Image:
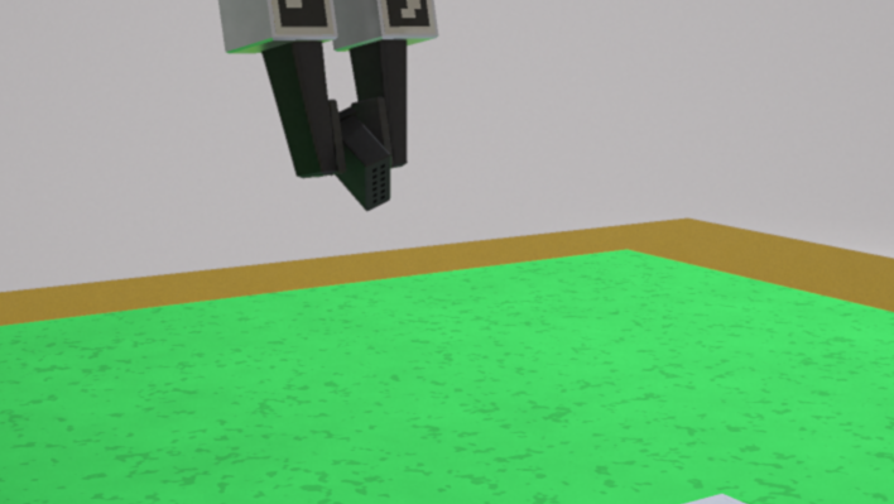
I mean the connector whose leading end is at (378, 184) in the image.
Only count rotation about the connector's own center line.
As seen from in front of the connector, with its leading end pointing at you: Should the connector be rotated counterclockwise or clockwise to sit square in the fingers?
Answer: Clockwise

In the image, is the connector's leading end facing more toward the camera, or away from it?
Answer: Toward

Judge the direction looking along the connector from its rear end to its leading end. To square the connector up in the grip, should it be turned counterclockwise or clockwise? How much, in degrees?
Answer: 26° counterclockwise
